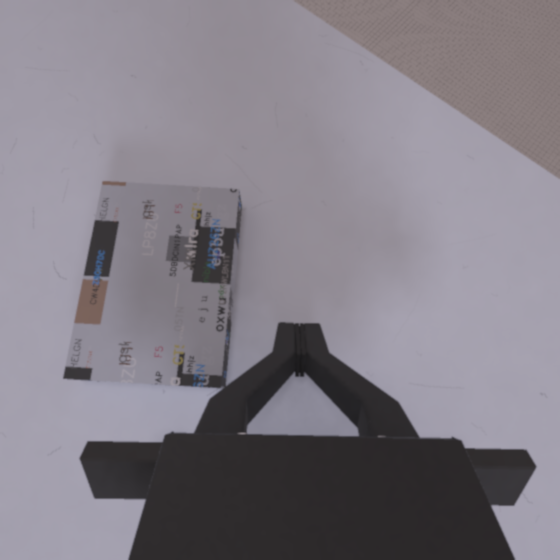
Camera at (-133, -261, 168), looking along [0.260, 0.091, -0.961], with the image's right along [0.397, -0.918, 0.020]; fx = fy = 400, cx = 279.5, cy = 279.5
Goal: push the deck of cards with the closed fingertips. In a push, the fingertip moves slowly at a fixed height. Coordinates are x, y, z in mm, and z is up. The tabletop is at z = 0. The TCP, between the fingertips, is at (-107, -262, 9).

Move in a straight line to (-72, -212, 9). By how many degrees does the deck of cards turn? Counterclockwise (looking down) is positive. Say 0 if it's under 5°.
21

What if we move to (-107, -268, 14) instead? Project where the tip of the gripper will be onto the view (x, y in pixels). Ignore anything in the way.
(313, 338)
